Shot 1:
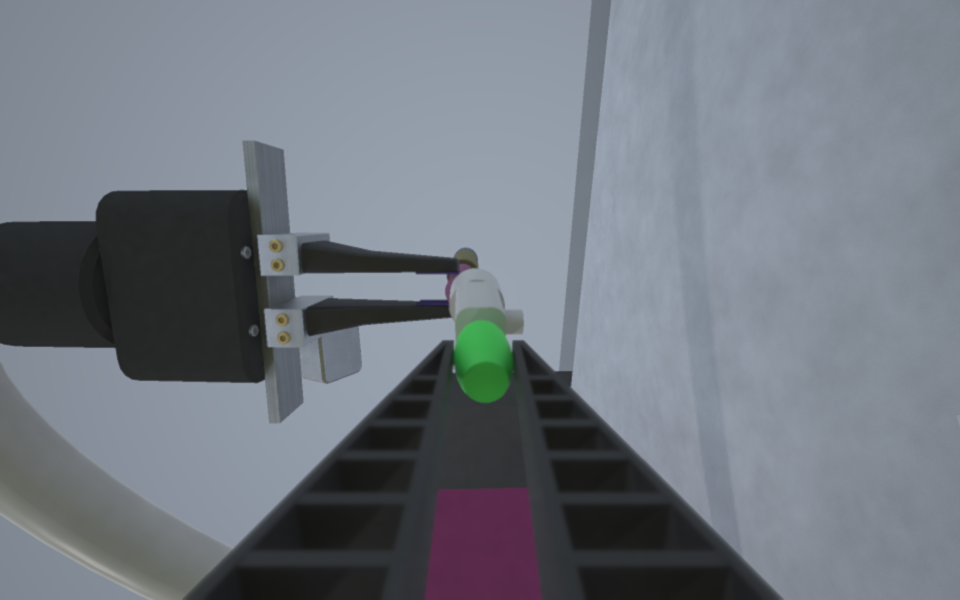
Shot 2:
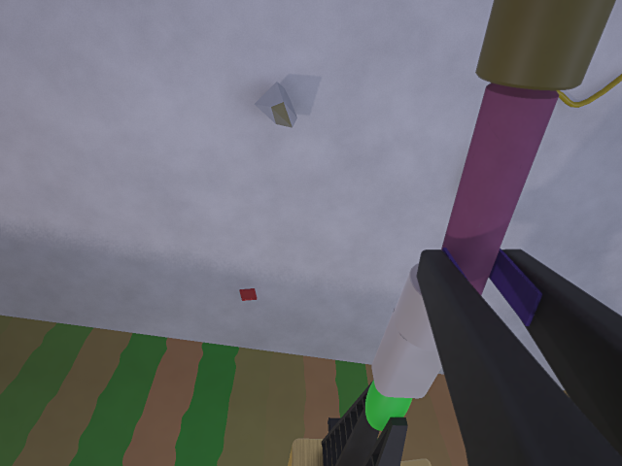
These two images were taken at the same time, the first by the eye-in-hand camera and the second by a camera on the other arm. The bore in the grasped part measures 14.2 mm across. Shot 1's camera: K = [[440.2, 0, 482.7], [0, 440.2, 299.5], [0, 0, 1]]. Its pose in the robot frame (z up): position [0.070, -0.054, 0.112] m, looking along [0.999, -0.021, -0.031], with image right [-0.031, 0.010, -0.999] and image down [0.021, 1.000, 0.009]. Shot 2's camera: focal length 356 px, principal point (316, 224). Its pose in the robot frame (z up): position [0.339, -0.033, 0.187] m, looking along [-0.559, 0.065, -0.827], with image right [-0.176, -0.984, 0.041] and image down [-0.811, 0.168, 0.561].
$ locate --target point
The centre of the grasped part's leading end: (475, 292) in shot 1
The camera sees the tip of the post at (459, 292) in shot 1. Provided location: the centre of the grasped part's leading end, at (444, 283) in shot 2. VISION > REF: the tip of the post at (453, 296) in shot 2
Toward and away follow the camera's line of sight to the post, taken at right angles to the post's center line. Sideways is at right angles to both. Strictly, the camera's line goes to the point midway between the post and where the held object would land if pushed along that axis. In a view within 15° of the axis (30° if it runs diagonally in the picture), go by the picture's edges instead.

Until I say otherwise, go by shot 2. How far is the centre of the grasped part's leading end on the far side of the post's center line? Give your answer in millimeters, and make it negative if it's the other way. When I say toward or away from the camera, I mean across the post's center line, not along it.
5.8
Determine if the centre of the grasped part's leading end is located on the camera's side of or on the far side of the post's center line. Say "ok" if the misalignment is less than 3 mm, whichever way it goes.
Far side
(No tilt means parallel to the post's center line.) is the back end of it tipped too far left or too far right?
left
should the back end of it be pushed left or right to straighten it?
right
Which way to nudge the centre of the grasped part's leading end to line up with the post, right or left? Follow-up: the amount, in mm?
Right, 3.4 mm
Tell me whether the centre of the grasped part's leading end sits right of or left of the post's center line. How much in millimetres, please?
Left, 3.4 mm
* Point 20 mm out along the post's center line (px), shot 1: (458, 300)
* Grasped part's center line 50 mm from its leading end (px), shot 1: (480, 337)
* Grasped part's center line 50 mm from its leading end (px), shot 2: (398, 377)
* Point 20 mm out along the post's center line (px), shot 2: (438, 341)
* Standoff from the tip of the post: 1.4 mm
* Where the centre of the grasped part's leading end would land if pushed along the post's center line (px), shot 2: (445, 280)
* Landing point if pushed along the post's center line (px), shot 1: (475, 292)
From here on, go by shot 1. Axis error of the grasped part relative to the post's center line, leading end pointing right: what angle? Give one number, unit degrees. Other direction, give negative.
-2
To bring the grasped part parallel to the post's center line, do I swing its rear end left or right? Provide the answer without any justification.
Left
